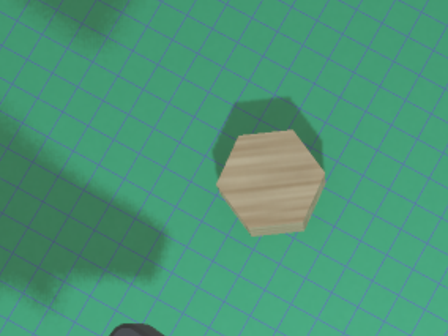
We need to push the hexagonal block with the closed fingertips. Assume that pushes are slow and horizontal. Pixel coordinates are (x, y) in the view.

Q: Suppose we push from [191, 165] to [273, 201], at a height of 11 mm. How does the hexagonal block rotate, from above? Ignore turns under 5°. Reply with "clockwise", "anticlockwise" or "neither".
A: anticlockwise
